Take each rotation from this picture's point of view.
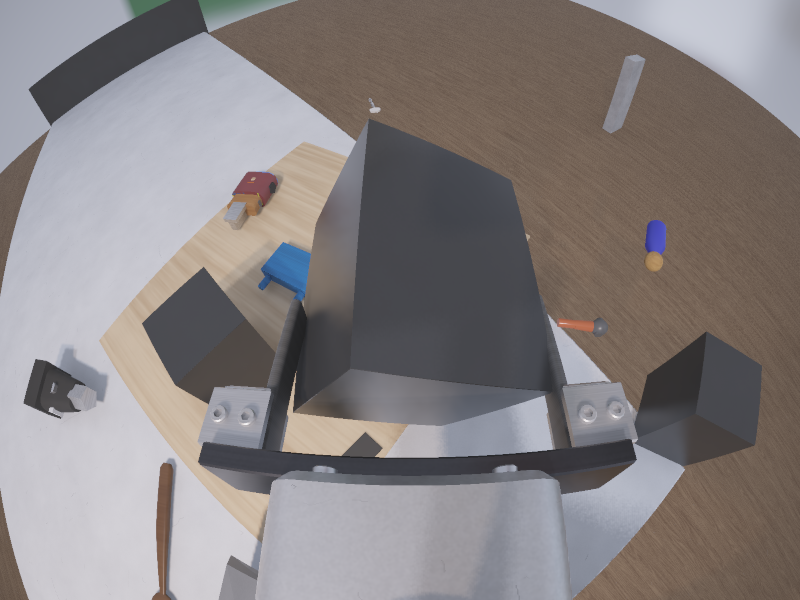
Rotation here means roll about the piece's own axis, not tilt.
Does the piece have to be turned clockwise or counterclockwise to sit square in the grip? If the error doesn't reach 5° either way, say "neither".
Counterclockwise
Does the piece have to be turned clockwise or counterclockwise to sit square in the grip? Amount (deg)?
Counterclockwise, 30°
